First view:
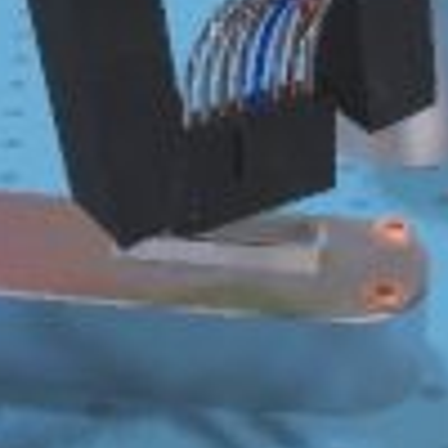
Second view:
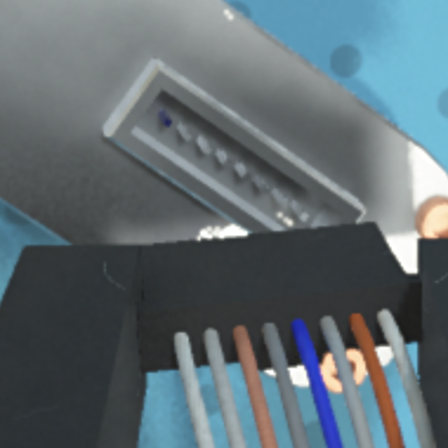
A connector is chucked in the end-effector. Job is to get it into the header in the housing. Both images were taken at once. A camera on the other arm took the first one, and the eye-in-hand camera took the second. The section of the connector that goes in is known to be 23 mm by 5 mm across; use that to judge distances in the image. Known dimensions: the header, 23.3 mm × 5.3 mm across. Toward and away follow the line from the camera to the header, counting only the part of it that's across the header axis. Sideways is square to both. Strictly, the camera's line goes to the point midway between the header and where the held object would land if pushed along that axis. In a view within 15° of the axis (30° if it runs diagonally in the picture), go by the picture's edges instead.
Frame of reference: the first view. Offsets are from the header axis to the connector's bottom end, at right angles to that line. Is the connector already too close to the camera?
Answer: Yes
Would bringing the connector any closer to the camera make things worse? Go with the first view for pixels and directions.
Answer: Yes
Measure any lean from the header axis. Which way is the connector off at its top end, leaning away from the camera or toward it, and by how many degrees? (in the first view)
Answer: Toward the camera, 4.9°
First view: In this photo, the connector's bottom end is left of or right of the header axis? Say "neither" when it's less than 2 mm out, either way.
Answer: Right
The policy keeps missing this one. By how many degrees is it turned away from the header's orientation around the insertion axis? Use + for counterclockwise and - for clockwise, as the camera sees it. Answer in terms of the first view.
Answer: 40.4°
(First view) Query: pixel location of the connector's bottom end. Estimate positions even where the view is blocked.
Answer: [249, 207]
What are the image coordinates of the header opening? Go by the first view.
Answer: [219, 225]
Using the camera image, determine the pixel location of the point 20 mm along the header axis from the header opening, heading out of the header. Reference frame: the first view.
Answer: [220, 82]
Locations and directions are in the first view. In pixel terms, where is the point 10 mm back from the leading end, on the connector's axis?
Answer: [248, 137]
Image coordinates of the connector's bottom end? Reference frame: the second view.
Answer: [258, 256]
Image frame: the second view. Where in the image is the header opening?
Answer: [239, 175]
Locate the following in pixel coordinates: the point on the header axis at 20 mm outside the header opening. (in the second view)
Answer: [286, 245]
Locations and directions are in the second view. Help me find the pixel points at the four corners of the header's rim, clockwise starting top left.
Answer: [162, 88], [345, 216], [314, 258], [130, 132]
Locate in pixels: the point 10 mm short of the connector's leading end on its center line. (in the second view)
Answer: [275, 304]
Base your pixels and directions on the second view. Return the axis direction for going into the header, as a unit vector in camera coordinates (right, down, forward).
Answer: [-0.17, -0.08, 0.98]
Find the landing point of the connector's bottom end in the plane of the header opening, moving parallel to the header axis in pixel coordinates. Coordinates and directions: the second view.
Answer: [247, 237]
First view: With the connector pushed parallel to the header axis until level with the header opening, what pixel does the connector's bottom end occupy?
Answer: [248, 243]
